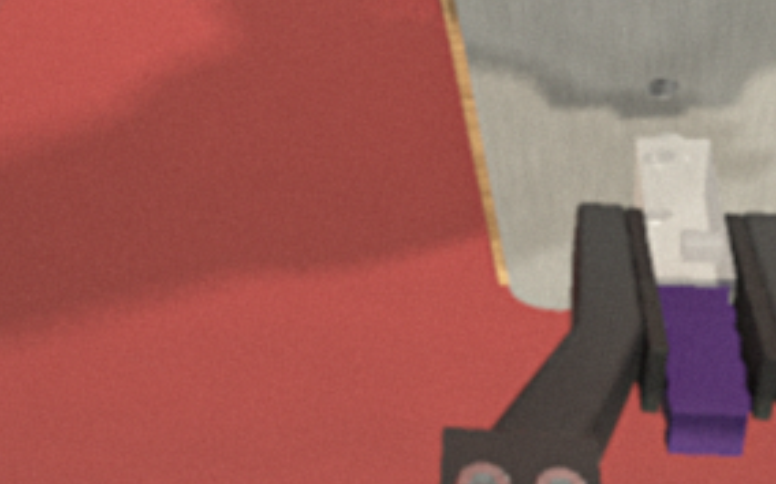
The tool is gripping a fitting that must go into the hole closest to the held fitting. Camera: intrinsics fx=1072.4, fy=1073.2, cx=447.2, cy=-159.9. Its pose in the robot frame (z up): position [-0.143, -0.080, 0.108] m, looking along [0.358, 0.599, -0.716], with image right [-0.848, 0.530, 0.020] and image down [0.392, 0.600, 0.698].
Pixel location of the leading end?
(667, 143)
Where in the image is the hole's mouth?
(661, 89)
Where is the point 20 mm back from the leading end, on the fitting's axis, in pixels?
(682, 249)
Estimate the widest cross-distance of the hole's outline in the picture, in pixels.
34
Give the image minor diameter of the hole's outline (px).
18
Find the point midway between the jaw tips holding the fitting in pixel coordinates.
(678, 238)
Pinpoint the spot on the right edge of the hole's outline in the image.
(678, 86)
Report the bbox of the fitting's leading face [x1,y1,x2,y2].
[651, 132, 684, 154]
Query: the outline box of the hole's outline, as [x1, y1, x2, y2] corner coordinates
[645, 79, 678, 98]
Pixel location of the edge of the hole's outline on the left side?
(645, 91)
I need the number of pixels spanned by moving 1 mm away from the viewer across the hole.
3.3
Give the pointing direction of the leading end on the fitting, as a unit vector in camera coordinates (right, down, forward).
[0.07, -0.53, 0.84]
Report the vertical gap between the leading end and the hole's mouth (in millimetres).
7.8
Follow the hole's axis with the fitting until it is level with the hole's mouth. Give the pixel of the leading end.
(660, 101)
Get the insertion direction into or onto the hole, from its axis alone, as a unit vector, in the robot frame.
[0.00, 0.00, -1.00]
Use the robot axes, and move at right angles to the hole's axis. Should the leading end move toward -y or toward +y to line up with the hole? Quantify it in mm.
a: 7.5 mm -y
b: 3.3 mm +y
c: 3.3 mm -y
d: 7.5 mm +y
c
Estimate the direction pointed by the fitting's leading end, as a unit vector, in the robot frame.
[0.04, 0.22, -0.97]
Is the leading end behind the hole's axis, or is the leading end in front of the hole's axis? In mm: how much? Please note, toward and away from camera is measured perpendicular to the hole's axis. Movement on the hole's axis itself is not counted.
3.7 mm behind
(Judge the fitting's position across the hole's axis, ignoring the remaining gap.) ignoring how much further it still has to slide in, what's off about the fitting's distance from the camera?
it's too far
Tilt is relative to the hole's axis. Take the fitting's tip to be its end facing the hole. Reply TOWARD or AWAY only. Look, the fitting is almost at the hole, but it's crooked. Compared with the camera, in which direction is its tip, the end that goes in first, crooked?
AWAY
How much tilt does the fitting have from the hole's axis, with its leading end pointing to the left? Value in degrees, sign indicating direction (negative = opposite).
-2
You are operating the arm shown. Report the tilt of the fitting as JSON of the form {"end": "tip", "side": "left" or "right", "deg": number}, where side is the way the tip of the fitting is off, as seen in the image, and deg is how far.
{"end": "tip", "side": "right", "deg": 2}
